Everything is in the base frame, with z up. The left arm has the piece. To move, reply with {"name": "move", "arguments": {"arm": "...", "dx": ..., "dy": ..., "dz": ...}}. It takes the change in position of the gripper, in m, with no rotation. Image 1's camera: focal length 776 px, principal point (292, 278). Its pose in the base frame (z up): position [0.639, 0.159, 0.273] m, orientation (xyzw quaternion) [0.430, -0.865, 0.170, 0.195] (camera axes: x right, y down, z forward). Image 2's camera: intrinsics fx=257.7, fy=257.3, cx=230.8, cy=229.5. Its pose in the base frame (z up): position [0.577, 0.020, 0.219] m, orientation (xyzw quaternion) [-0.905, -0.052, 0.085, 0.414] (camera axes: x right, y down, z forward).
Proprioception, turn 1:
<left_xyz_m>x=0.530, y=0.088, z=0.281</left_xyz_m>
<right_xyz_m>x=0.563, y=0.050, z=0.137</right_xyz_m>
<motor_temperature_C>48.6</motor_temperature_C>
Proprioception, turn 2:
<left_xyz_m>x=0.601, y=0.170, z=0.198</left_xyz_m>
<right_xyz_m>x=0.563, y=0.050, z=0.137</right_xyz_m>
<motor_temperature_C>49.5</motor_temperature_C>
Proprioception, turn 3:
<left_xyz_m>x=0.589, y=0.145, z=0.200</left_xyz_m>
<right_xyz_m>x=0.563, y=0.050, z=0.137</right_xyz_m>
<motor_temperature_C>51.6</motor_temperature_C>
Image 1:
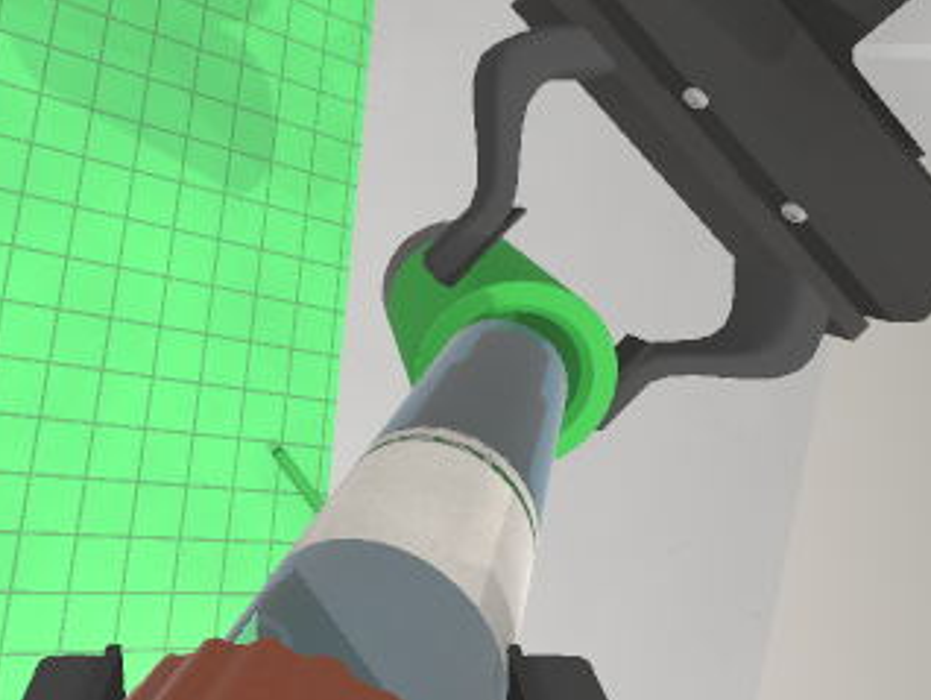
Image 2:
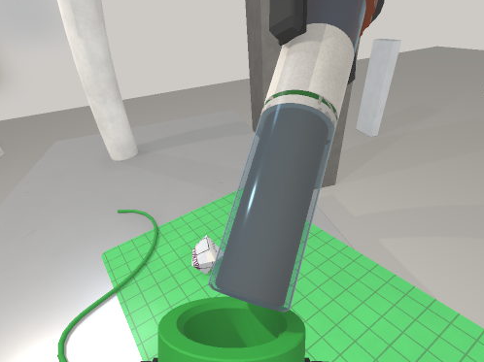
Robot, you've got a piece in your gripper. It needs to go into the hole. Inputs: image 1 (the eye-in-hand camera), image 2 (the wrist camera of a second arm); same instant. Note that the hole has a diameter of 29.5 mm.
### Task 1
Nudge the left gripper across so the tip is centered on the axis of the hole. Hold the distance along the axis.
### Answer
{"name": "move", "arguments": {"arm": "left", "dx": -0.004, "dy": -0.002, "dz": 0.002}}

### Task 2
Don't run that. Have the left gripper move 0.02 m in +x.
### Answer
{"name": "move", "arguments": {"arm": "left", "dx": 0.020, "dy": 0.000, "dz": 0.000}}

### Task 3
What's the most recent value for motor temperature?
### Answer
51.6 C
